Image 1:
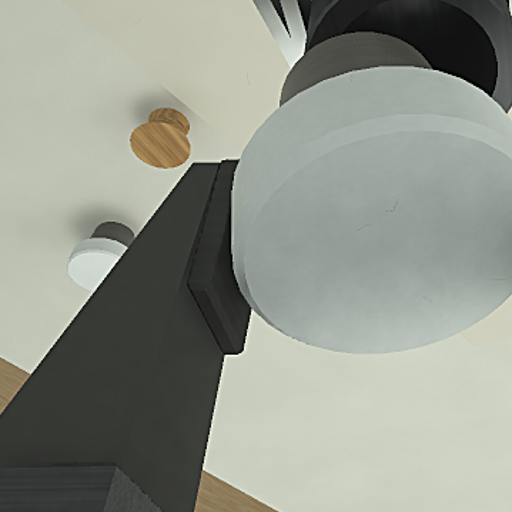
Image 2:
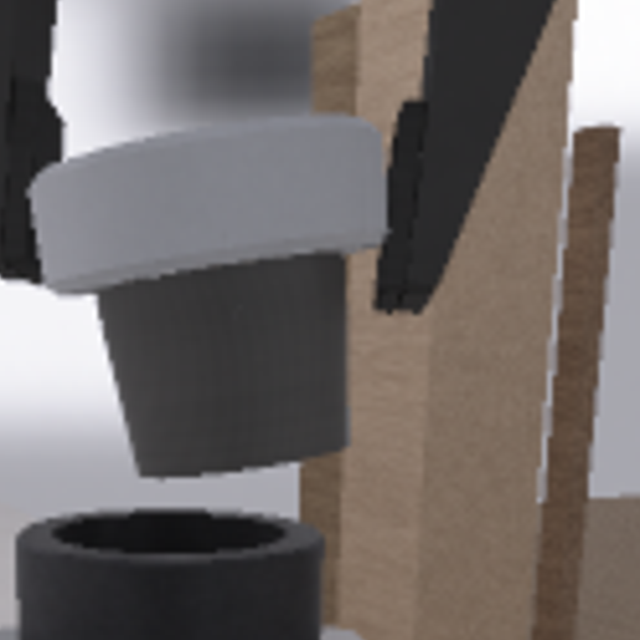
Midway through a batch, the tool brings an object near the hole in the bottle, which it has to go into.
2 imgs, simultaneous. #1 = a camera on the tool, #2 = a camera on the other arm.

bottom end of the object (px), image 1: (361, 104)
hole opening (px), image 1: (414, 76)
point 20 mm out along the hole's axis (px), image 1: (422, 169)
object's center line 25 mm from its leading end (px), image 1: (397, 242)
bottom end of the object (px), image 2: (243, 459)
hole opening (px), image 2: (169, 531)
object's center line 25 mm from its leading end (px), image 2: (204, 175)
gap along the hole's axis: 7.1 mm
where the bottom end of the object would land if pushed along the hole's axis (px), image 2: (242, 534)
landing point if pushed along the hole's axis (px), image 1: (362, 75)
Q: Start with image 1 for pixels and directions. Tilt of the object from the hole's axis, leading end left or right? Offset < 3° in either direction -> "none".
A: left
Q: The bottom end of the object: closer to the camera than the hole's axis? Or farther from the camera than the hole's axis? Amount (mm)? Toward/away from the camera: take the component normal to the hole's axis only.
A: closer, 0.3 mm
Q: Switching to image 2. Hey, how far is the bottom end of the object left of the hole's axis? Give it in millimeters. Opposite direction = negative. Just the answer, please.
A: -6.8
